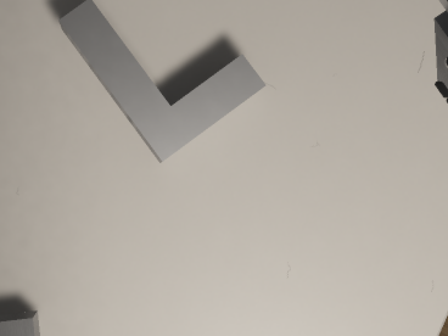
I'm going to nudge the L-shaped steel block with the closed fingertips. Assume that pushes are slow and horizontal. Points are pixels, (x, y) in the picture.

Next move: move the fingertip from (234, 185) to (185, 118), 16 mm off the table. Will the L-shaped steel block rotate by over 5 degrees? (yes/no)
no
